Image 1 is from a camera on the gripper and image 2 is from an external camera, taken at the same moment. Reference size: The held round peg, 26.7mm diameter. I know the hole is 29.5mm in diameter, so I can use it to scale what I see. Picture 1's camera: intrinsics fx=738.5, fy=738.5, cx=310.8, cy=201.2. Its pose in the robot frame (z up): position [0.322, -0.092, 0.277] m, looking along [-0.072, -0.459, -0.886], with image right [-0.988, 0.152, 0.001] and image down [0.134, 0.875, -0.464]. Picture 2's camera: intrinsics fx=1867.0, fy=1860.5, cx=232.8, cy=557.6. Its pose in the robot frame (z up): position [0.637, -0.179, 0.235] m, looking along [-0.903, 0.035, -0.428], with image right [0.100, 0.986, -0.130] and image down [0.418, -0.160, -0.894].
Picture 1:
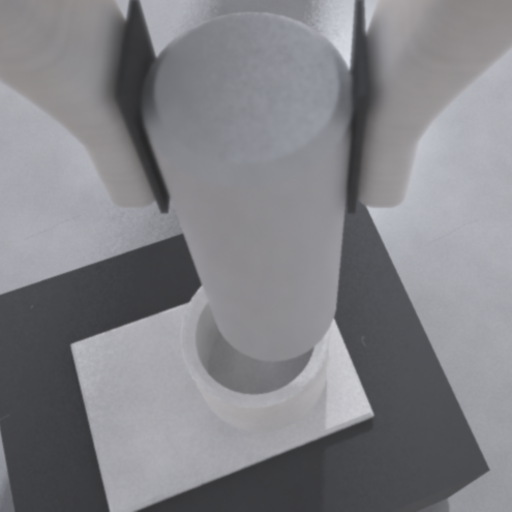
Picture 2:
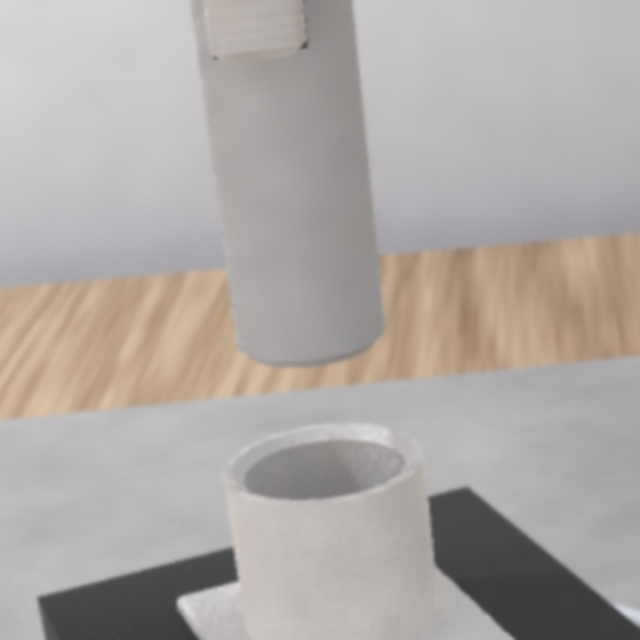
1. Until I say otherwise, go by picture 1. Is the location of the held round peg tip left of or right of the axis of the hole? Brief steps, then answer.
Lower end at [274, 303], hole at [255, 331]
Gap along the axis ≈ 20.3 mm
Pushed straight in, it lands at [278, 332]
Its miss has a component of 22.8 px right
Scale that way ≈ 4.15 px/mm
Offset = 22.8 / 4.15 = 5.5 mm
Final answer: right

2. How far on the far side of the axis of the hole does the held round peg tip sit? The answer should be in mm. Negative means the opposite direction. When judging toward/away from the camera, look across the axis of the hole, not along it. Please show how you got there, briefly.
Picture 1: lower end at [274, 303], hole at [255, 331]
Picture 2: lower end at [311, 345], hole at [322, 461]
Let g be the gap along the axis, d the offset away from picture 1's camera, and s the offset to the right in picture 1
s ≈ 5.5 mm
In picture 1 it looks 4.9 mm out along the axis: 0.31 g + 0.95 d - 0.05 s = 4.9
In picture 2 it looks 20.9 mm out along the axis: 0.92 g - 0.05 d + 0.38 s = 20.9
Solving: g = 20.4 mm, d = -1.2 mm
Final answer: -1.2

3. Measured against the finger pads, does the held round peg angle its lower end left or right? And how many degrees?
0°
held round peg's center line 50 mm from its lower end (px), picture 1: [261, 195]
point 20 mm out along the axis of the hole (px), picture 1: [249, 303]
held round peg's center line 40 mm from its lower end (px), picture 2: [285, 123]
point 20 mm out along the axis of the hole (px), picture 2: [310, 357]
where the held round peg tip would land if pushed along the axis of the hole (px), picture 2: [324, 449]
